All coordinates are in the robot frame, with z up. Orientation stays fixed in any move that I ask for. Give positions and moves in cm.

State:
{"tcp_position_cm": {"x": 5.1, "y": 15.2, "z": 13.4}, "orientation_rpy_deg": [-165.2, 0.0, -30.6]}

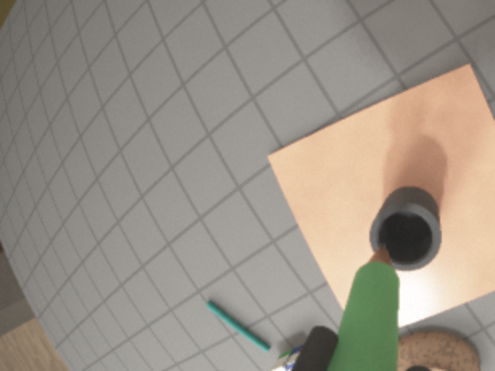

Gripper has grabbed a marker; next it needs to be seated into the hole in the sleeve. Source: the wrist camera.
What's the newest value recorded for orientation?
[-165.2, 0.0, -30.6]
